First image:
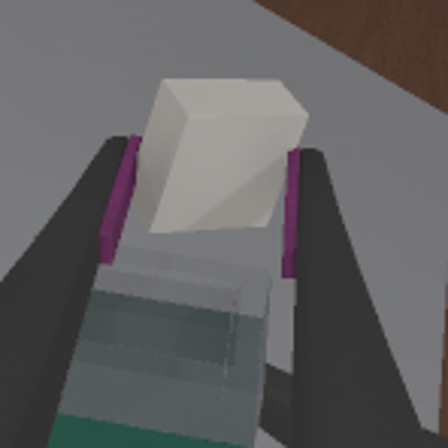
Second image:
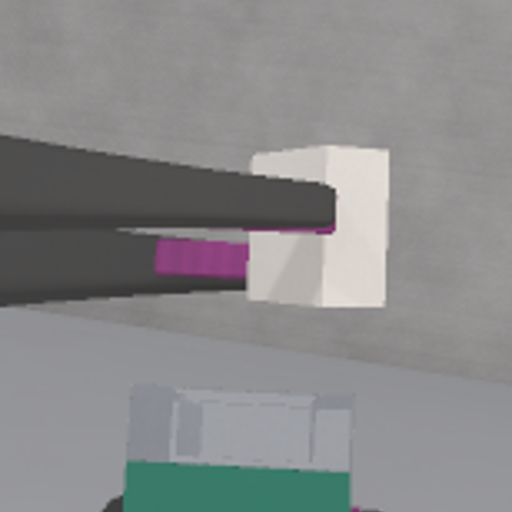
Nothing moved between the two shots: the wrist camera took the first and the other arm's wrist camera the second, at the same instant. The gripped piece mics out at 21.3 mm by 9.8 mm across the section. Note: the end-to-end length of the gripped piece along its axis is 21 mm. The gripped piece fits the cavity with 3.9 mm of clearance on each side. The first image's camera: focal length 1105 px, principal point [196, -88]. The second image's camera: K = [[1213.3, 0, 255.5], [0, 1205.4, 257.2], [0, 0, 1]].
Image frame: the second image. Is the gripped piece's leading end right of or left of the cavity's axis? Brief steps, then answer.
Leading end at [313, 303], cavity at [252, 398]
Gap along the axis ≈ 13.4 mm
Pushed straight in, it lands at [308, 399]
Its miss has a component of 55.5 px right
Scale that way ≈ 7.07 px/mm
Offset = 55.5 / 7.07 = 7.9 mm
Answer: Right
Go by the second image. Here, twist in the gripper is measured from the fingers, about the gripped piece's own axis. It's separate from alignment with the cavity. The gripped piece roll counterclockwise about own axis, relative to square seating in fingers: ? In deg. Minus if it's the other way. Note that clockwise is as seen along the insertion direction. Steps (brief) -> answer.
Across its leading end, its midline runs from [282, 303] to [342, 304]
Square in the fingers, that would run from [278, 302] to [348, 304]
So it's rolled about 32° counterclockwise
Answer: 32
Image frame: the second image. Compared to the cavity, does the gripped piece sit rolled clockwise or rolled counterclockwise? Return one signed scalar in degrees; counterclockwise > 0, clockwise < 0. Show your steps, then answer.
Across its leading end, its midline runs from [282, 303] to [342, 304]
Matched to the cavity, that would run from [278, 302] to [348, 304]
So it's rolled about 32° counterclockwise
Answer: 32
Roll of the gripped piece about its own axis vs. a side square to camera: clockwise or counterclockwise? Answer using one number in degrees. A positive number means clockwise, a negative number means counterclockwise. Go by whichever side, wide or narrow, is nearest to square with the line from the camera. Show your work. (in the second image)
Across its leading end, its midline runs from [282, 303] to [342, 304]
Square to the camera, that would run from [278, 302] to [348, 304]
So it's rolled about 31° counterclockwise
Answer: -31
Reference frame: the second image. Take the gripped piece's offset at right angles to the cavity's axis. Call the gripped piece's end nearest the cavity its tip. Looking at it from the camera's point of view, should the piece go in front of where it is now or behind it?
behind
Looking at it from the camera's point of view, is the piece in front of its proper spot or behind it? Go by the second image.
front
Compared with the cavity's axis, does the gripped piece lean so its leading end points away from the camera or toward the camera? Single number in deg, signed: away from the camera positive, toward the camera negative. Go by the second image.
10
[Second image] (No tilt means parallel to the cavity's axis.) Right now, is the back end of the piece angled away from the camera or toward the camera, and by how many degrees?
Toward the camera, 10 degrees
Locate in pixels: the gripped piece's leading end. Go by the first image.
[196, 209]
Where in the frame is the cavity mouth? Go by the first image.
[140, 305]
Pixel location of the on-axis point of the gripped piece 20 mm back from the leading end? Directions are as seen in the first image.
[233, 104]
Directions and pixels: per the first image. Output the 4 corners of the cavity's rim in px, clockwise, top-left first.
[61, 256], [236, 285], [227, 360], [35, 327]
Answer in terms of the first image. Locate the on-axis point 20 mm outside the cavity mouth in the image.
[154, 196]
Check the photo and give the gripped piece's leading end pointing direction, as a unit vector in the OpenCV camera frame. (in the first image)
[-0.28, 0.90, 0.34]
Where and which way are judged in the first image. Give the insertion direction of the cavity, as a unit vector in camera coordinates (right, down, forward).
[-0.12, 0.94, 0.32]
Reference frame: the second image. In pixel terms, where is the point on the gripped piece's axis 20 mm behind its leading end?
[317, 162]
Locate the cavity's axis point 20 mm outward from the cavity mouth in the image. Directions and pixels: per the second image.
[260, 263]
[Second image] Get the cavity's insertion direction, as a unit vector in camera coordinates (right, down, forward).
[-0.05, 0.98, -0.17]
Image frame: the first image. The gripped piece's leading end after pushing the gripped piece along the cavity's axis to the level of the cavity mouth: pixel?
[186, 279]
